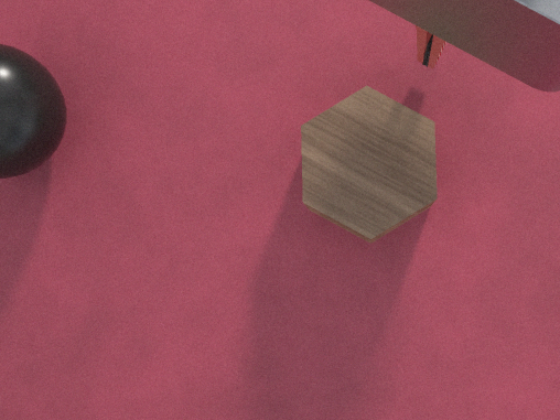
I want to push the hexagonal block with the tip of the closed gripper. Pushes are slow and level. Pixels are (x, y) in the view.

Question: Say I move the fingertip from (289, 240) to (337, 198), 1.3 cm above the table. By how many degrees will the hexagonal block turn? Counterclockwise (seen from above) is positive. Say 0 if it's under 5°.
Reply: 0
